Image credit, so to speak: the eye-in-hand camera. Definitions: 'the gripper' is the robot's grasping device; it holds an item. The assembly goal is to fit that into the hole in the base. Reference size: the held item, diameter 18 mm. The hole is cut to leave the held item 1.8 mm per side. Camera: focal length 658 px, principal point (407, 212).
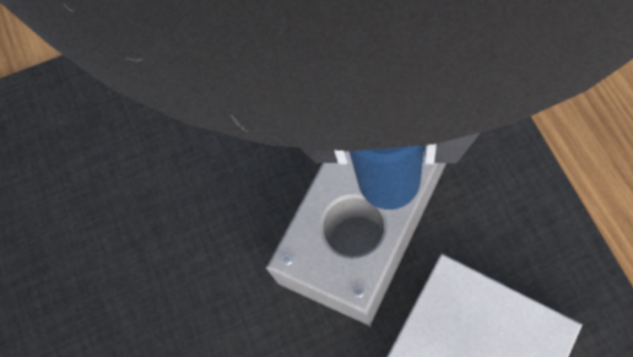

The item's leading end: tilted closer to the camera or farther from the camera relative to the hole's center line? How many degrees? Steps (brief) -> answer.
If it were straight, the item would be seen about 22° from end-on
It's seen about 14° from end-on
Its top leans 22 - 14 = 8° closer to the camera, so its leading end points farther from the camera
Answer: Farther, 8°

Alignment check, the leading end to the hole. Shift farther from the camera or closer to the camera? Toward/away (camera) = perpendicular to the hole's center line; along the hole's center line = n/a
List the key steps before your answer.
Leading end at (389, 180), hole at (353, 225)
Gap along the axis ≈ 43.9 mm
Pushed straight in, it lands at (391, 227)
Its miss has a component of 6.6 px closer to the camera
Scale that way ≈ 2.72 px/mm
Offset = 6.6 / 2.72 = 2.4 mm
Answer: Farther
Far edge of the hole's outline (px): (349, 197)
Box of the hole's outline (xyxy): [322, 197, 384, 255]
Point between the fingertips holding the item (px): (386, 132)
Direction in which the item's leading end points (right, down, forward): [-0.01, 0.20, 0.98]
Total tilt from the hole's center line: 8°
